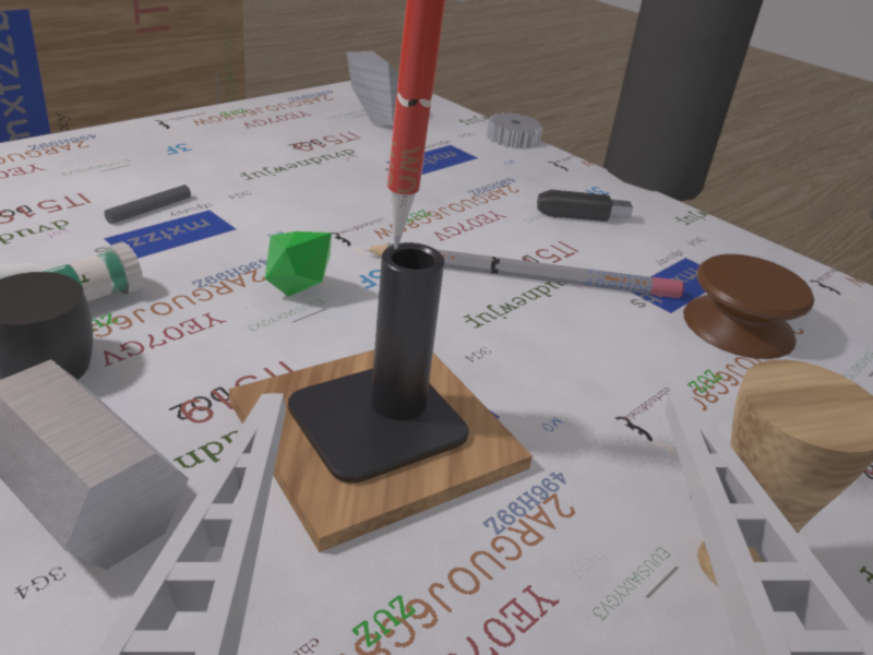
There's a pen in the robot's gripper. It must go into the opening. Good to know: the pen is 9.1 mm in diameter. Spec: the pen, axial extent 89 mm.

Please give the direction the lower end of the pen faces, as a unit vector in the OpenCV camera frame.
[-0.13, 0.79, 0.59]

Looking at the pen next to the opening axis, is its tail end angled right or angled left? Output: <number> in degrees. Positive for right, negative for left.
+2

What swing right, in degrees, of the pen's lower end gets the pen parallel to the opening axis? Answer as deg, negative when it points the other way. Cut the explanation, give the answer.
+2

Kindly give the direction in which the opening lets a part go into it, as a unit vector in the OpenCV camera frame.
[-0.11, 0.82, 0.56]

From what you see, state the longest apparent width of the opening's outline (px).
43 px

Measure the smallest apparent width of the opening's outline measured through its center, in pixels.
21 px

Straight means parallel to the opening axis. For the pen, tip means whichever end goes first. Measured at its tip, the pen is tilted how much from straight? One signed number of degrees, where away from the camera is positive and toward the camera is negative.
+2°

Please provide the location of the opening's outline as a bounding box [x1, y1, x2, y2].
[391, 246, 434, 268]

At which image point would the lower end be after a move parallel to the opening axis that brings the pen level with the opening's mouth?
[394, 261]

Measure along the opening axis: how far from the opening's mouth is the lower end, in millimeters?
4.3 mm

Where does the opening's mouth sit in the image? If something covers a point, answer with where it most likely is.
[413, 257]

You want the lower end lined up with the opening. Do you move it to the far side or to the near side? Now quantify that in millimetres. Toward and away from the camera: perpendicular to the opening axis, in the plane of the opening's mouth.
far side, 3.5 mm

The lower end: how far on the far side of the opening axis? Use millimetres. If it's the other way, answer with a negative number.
-3.5

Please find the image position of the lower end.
[395, 248]
